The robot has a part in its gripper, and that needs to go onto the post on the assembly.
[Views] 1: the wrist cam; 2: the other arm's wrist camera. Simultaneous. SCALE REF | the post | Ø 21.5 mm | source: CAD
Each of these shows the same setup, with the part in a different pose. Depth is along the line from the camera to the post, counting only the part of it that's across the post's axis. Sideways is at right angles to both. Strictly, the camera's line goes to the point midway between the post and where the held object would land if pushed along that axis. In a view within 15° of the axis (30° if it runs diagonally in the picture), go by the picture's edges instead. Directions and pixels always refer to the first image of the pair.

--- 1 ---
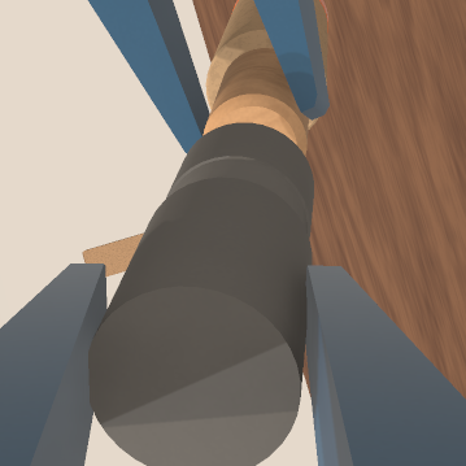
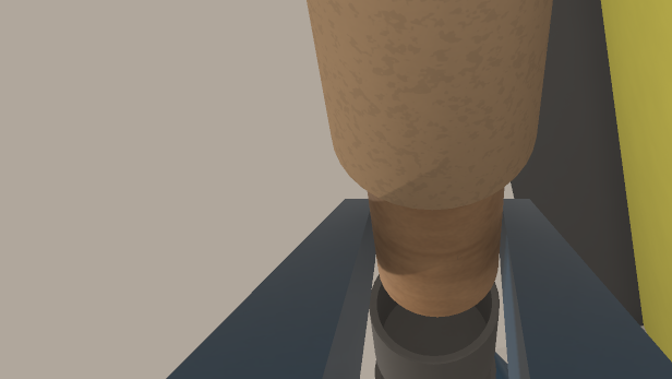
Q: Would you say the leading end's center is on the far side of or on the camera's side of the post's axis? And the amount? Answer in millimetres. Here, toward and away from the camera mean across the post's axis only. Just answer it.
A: 1.9 mm to the far side
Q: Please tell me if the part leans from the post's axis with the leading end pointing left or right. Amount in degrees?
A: 1 deg right

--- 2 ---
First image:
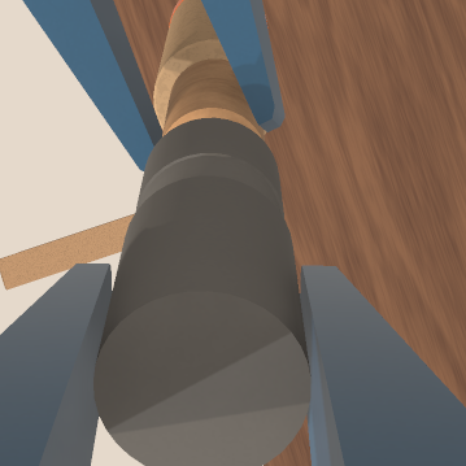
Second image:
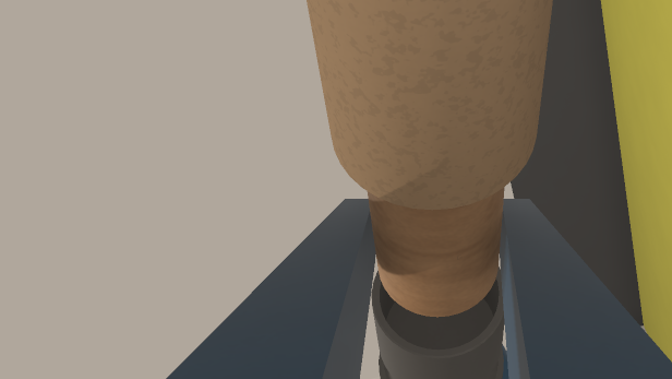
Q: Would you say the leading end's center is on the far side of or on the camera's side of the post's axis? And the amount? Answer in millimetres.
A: 0.0 mm
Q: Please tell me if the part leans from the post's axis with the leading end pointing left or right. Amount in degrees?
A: 0 deg

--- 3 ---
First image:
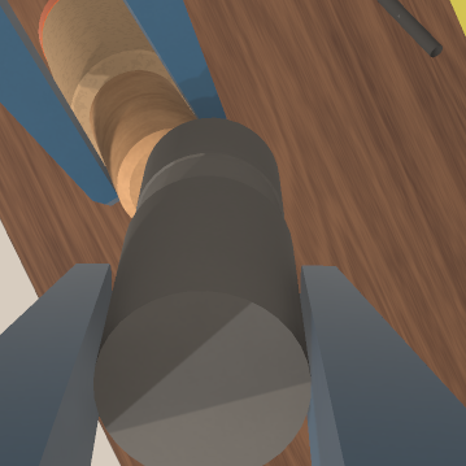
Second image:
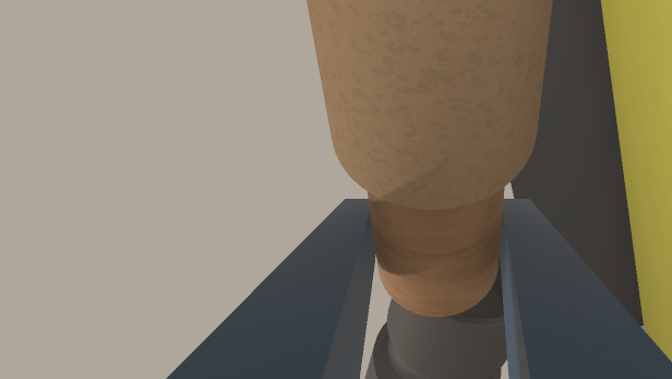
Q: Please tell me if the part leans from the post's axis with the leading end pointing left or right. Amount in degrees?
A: 13 deg right

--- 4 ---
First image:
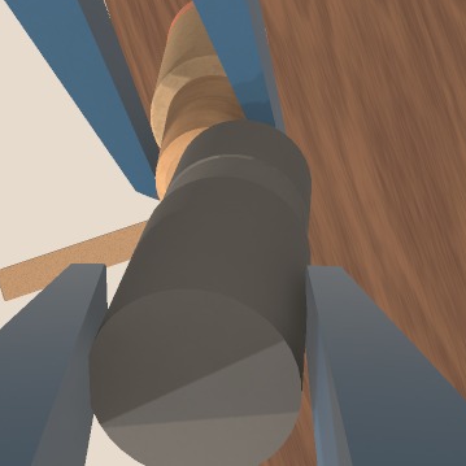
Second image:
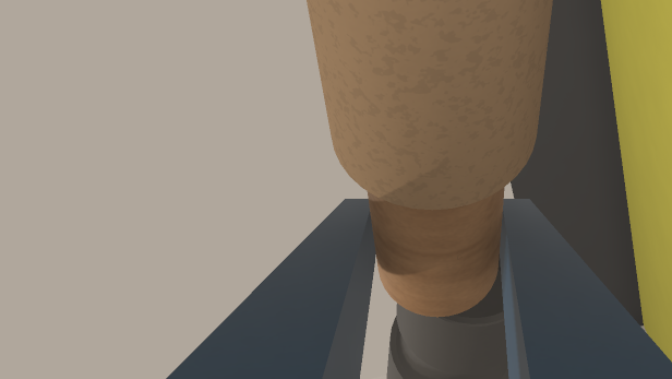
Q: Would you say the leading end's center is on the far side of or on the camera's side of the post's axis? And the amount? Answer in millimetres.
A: 0.9 mm to the camera's side
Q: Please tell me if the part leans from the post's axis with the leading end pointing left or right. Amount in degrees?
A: 6 deg right

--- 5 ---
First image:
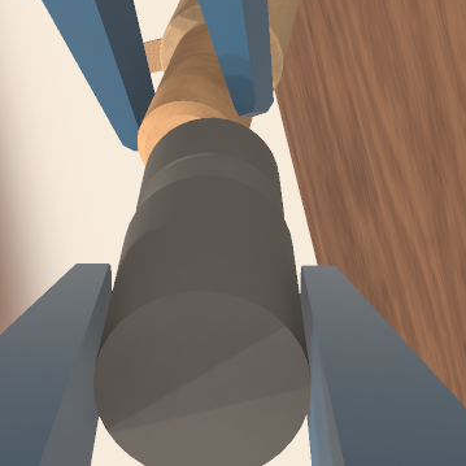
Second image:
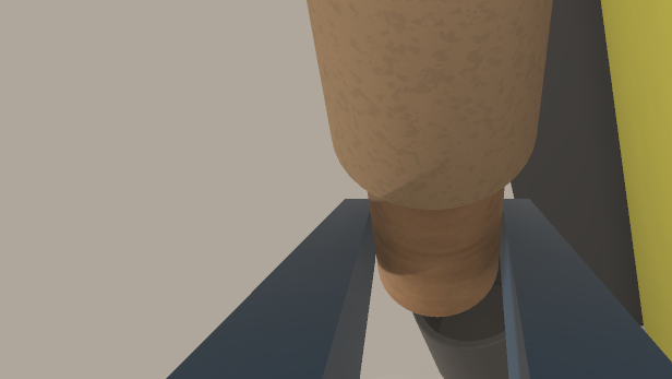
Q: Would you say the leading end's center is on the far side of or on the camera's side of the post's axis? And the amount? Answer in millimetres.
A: 3.3 mm to the camera's side
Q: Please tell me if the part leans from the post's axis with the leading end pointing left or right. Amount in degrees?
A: 5 deg left
